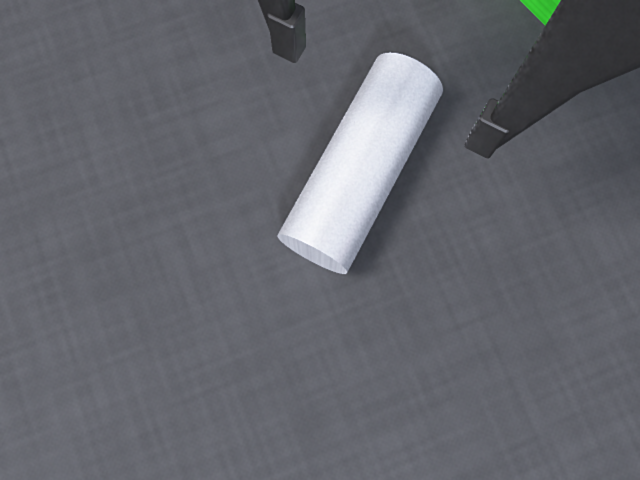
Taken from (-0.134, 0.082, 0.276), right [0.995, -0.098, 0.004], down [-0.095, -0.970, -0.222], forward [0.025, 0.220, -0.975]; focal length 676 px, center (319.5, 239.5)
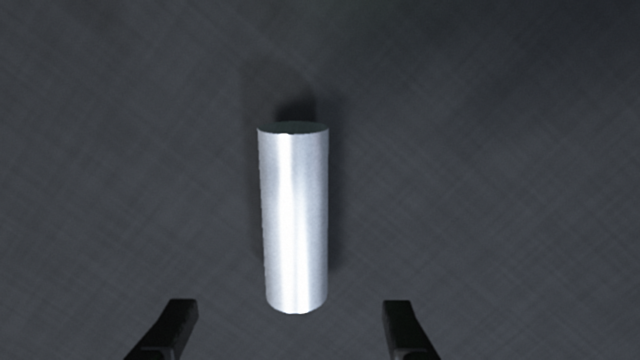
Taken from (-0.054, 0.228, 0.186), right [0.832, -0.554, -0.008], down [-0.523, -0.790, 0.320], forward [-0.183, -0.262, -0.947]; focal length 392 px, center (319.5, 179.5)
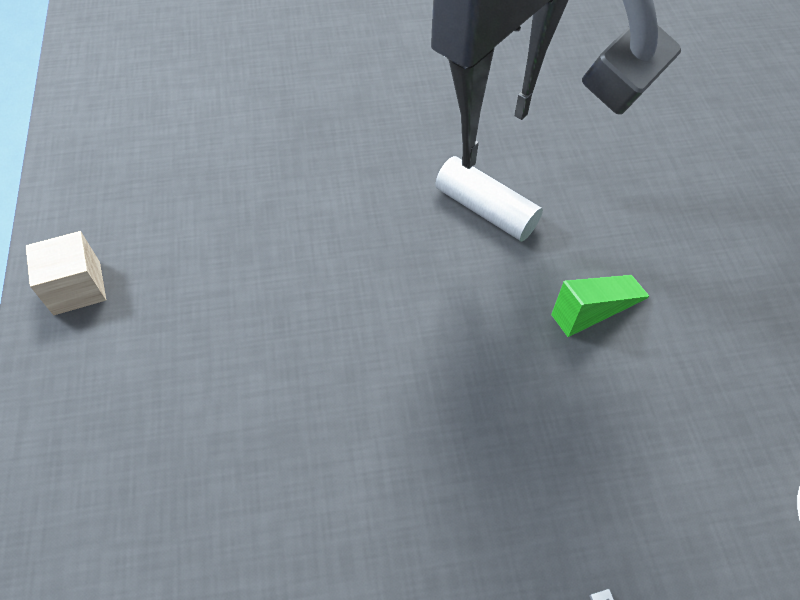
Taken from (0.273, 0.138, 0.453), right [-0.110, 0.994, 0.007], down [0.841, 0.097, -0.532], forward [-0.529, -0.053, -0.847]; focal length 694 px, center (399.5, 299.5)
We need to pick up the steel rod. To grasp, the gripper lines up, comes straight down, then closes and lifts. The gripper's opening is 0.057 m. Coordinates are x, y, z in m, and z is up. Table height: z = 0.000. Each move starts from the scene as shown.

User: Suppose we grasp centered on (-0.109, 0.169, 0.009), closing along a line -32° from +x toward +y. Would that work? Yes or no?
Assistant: Yes

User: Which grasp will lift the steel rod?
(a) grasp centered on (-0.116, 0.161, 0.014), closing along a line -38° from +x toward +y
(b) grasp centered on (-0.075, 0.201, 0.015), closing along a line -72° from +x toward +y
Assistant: (a)

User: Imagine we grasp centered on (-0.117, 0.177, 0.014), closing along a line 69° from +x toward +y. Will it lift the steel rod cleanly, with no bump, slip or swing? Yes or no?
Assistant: No
